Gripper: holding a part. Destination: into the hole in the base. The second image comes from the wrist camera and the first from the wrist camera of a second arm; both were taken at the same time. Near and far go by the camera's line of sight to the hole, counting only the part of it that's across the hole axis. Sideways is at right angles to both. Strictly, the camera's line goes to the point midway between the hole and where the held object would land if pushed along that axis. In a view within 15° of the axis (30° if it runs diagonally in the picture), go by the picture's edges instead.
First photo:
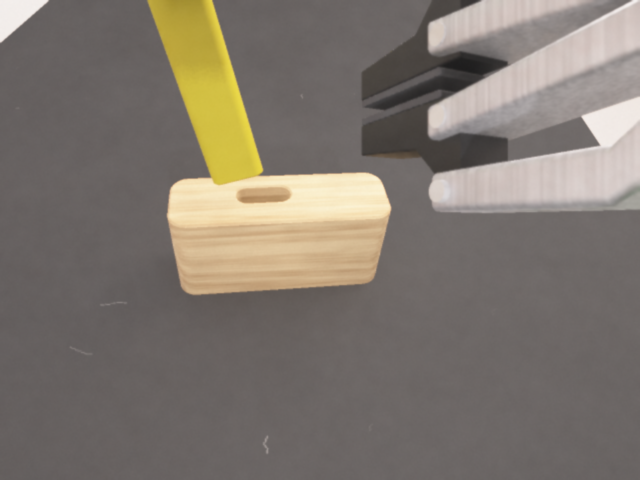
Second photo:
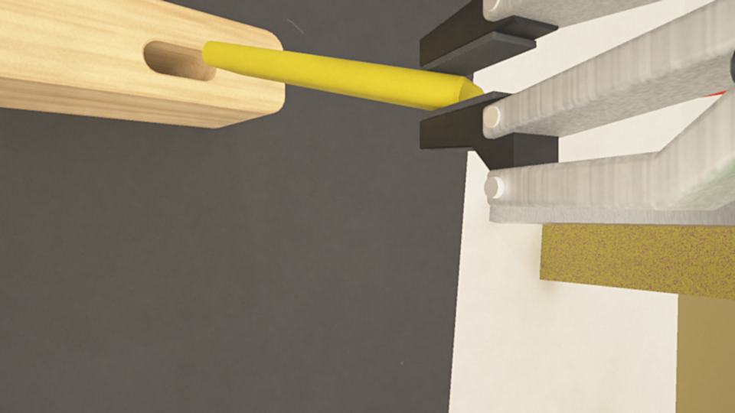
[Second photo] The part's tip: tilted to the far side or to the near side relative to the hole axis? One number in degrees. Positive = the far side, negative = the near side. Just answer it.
-3
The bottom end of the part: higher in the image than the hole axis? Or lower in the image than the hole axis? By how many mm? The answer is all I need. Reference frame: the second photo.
6.0 mm lower
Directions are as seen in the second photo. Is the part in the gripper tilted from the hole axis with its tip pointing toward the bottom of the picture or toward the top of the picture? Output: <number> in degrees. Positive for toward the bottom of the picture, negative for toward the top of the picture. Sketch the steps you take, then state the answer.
Tip at [226, 58]
50 mm back along its center line: [333, 76]
If it were straight, that would be at [308, 19]
The difference has a component of 62.5 px toward the bottom of the picture
At about 3.35 px/mm, that's 62.5 / 3.35 = 18.7 mm
Its rear end leans asin(18.7 / 50) = 22° that way, so its tip points toward the top of the picture
So: -22
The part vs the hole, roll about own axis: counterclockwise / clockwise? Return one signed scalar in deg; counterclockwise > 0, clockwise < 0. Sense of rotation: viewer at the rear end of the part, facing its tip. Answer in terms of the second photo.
-2
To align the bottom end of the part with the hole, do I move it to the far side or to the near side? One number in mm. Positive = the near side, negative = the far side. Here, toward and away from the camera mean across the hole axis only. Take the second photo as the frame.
10.4
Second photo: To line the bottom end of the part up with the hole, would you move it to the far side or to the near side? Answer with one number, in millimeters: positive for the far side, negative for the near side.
-10.4
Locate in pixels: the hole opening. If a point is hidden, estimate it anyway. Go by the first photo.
[263, 193]
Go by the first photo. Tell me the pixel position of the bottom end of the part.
[238, 178]
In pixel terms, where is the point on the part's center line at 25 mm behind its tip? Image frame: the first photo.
[222, 129]
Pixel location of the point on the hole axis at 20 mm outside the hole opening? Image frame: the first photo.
[263, 162]
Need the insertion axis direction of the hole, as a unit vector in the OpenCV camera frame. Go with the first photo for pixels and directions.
[-0.06, 0.71, 0.71]
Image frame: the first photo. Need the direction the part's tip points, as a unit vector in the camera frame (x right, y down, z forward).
[0.23, 0.84, 0.49]
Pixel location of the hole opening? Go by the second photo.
[182, 61]
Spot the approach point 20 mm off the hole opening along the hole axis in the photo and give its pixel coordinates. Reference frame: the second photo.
[207, 47]
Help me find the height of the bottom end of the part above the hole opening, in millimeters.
11.3
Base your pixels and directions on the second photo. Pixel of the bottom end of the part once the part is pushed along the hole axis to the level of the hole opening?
[212, 65]
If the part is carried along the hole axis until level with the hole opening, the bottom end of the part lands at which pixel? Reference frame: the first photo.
[239, 195]
